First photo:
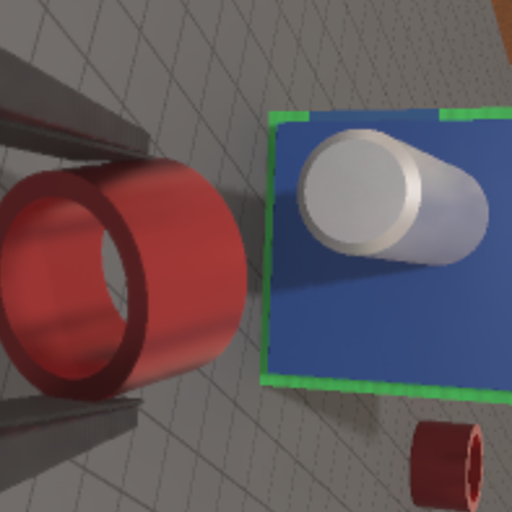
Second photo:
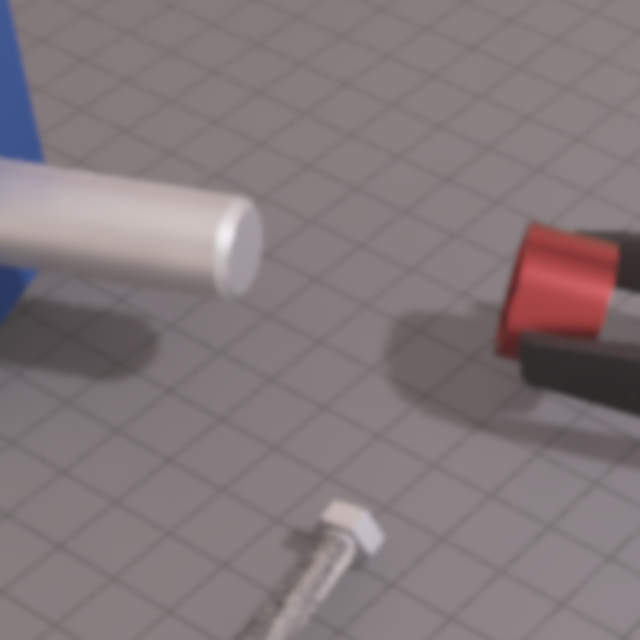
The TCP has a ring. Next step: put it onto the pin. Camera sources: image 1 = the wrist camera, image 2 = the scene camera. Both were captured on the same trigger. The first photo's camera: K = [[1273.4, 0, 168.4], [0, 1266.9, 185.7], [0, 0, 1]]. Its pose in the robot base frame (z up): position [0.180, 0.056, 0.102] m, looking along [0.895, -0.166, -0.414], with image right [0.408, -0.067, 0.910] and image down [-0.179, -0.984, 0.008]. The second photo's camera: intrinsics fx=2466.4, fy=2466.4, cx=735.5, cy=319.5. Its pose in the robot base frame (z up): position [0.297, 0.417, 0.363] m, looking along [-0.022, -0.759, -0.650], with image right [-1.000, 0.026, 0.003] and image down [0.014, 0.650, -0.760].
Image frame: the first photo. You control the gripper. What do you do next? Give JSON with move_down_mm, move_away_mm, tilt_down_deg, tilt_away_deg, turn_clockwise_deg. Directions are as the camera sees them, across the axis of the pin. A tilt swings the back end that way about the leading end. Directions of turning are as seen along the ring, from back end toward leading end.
{"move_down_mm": -16.0, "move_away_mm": -9.2, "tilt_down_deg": -13, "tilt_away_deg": -16, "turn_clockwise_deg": 0}
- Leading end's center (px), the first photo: (162, 265)
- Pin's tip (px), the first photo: (354, 190)
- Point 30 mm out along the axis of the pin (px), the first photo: (298, 174)
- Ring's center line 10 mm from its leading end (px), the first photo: (110, 276)
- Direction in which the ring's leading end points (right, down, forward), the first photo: [0.66, -0.11, 0.74]
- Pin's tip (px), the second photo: (245, 251)
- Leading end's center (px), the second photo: (511, 288)
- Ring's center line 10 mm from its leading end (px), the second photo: (557, 300)
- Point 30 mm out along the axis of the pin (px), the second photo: (382, 273)
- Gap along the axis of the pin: 52.6 mm
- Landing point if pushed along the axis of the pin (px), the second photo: (277, 250)
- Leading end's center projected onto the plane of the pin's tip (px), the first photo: (288, 273)
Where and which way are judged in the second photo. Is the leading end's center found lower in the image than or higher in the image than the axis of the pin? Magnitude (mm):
1.2 mm higher
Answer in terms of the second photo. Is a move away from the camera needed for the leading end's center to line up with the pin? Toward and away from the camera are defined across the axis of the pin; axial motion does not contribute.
No
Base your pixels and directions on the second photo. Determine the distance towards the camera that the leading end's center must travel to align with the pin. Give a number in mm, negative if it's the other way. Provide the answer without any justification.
18.4
